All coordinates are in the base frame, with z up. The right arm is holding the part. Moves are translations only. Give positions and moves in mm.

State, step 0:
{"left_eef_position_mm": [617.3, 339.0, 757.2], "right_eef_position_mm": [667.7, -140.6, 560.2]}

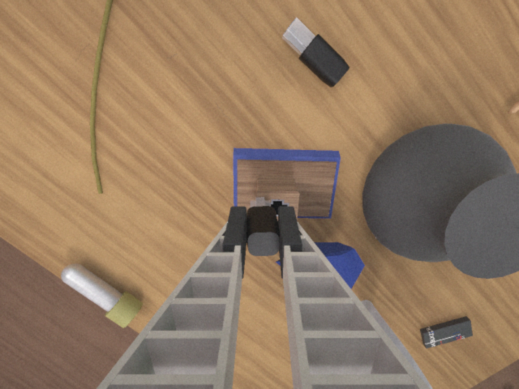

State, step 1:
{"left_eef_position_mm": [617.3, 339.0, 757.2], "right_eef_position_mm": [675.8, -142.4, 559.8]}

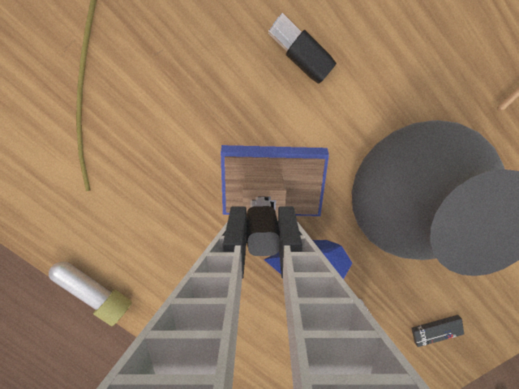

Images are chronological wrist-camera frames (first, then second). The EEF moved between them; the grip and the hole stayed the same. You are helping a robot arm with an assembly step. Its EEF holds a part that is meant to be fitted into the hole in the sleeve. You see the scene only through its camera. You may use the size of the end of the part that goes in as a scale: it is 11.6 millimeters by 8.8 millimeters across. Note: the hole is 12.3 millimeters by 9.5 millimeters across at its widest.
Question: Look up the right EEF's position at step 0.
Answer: [667.7, -140.6, 560.2]
